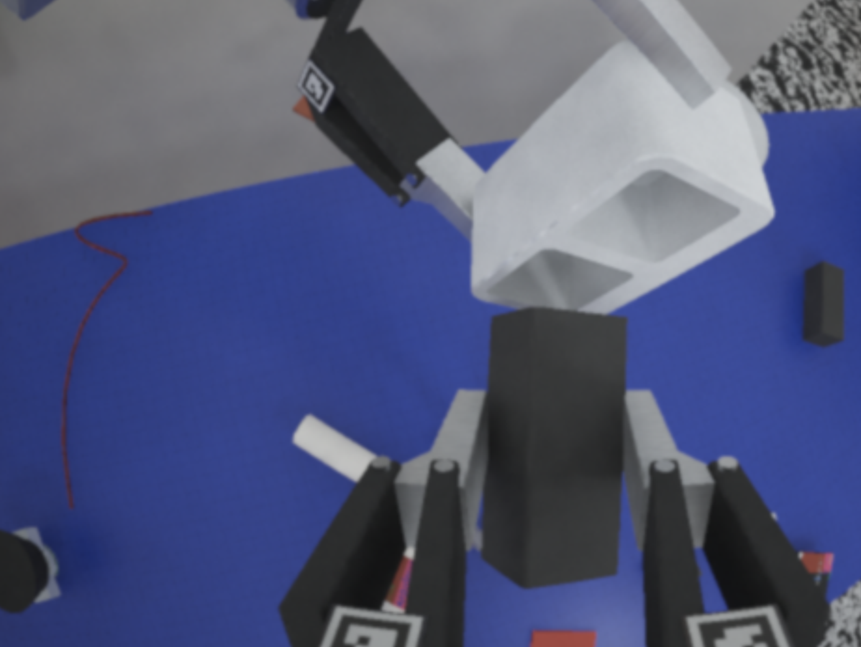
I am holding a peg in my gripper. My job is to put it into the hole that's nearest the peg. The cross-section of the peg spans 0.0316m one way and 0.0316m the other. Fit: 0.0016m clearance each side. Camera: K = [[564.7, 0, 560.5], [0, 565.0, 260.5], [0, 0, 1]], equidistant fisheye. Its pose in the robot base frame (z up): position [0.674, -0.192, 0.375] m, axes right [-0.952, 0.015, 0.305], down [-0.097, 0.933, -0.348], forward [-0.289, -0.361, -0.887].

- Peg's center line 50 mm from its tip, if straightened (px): (566, 483)
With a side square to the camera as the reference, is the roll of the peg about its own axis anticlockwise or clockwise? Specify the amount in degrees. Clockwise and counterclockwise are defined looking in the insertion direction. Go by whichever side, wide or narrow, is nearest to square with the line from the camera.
Clockwise, 29°
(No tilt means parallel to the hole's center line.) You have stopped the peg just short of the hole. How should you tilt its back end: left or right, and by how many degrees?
Right, 6°
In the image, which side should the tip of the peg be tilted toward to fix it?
Left
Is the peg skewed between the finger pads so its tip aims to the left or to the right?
Right
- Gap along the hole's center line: 0.0108 m
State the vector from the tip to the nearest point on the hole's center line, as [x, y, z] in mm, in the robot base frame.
[-1.2, -0.1, 0.5]
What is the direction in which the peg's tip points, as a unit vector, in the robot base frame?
[-0.01, -0.99, 0.15]
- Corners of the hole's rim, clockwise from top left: (483, 293), (545, 246), (638, 275), (570, 314)
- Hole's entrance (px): (559, 284)
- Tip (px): (557, 317)
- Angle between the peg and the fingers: 62°
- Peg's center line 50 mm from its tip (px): (550, 482)
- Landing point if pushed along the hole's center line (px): (555, 284)
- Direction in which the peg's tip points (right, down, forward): [0.04, -0.97, 0.22]
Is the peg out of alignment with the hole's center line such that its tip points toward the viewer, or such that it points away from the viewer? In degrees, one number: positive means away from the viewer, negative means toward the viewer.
-15
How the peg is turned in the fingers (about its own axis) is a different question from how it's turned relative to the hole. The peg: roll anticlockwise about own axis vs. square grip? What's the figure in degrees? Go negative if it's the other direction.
-29
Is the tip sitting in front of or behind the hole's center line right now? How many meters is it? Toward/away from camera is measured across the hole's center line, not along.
Behind, 0.0001 m
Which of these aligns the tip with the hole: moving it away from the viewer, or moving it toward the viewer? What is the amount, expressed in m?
Toward, 0.0001 m
